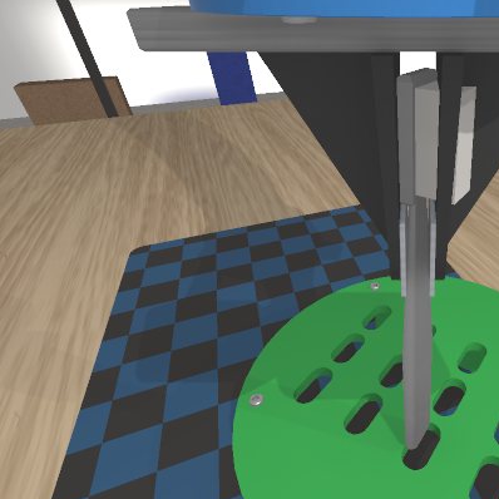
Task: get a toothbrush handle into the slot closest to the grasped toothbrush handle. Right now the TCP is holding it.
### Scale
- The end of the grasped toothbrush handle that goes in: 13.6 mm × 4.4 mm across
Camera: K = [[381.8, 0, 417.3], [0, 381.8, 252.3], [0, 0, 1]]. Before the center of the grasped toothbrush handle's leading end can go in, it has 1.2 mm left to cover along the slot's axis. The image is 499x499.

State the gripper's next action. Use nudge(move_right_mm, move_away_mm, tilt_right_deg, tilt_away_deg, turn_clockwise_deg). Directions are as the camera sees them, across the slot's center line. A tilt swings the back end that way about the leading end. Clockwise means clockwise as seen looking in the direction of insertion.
nudge(1.5, -1.6, 0, 0, 0)
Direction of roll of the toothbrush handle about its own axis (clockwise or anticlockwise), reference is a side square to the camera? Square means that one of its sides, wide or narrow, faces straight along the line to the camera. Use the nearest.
clockwise
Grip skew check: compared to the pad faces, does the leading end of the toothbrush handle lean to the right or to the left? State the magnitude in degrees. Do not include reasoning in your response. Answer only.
0°
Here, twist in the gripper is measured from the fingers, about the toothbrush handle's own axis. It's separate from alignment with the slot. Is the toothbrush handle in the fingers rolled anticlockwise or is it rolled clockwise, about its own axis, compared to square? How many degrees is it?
30° clockwise
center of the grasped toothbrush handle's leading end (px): (417, 438)
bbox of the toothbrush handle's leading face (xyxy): [410, 429, 424, 448]
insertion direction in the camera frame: [0.00, 0.83, 0.56]
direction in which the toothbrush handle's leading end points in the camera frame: [0.00, 0.83, 0.56]
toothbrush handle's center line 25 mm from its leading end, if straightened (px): (417, 397)
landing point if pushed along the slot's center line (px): (417, 440)
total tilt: 0°
